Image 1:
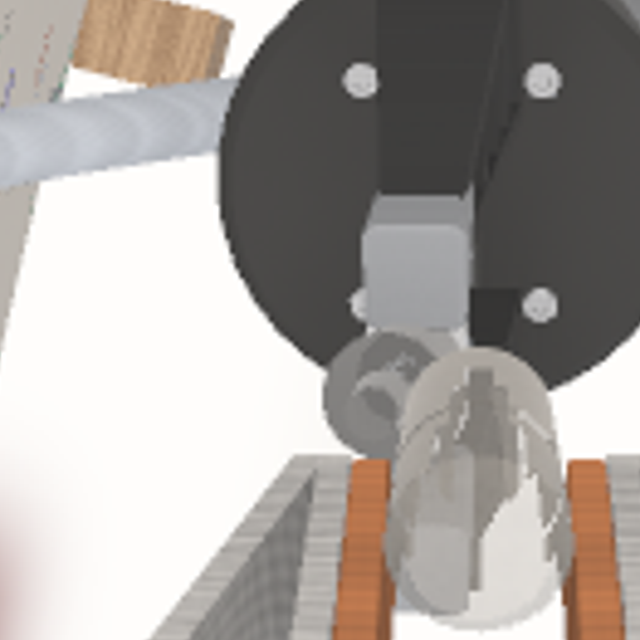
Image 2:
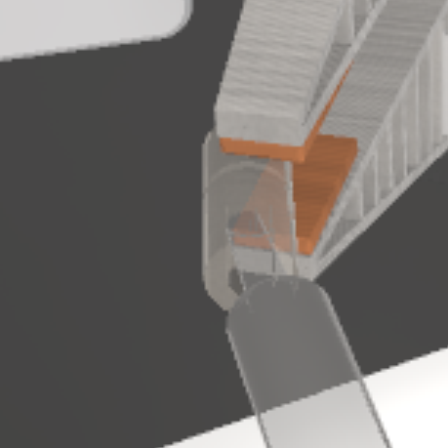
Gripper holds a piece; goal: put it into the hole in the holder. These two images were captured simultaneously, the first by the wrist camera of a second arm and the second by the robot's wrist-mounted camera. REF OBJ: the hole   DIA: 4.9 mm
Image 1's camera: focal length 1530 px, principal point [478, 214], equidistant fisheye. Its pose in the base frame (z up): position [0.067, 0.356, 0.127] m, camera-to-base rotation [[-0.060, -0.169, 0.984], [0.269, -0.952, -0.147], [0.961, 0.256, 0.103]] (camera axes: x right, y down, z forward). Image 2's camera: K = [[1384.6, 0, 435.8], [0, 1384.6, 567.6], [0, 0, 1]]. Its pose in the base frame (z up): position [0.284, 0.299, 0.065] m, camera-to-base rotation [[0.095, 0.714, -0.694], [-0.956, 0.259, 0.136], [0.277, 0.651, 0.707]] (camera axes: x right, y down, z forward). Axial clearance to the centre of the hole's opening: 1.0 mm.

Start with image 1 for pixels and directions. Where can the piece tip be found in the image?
[371, 414]
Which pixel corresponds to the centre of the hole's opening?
[478, 418]
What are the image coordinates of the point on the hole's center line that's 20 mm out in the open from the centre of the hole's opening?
[478, 346]
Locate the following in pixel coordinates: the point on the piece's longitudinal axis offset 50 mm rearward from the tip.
[410, 370]
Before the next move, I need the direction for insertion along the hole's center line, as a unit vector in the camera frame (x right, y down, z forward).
[0.00, 0.15, -0.99]
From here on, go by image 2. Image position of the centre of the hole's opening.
[251, 279]
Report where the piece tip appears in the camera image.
[244, 227]
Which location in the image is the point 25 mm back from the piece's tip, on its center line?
[307, 392]
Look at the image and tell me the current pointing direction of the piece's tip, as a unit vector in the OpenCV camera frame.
[-0.30, -0.73, 0.62]
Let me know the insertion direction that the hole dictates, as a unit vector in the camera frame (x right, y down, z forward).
[-0.11, -0.75, 0.65]
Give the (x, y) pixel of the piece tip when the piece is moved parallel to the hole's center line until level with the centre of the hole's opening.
[244, 220]
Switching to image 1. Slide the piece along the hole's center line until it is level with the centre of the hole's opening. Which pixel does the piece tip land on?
[370, 418]
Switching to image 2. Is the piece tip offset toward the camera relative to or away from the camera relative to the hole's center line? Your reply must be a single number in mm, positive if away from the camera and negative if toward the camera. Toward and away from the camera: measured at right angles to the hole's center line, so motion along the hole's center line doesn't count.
-7
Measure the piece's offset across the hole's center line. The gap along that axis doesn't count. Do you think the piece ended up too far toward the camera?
Yes
